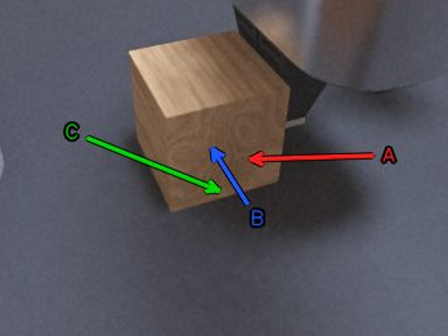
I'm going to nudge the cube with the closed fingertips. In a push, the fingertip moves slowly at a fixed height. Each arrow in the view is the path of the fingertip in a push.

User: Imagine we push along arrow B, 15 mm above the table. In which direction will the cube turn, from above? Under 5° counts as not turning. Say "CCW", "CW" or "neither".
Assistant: neither

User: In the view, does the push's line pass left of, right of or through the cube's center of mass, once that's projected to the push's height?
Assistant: Through it

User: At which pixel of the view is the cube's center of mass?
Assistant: (204, 117)
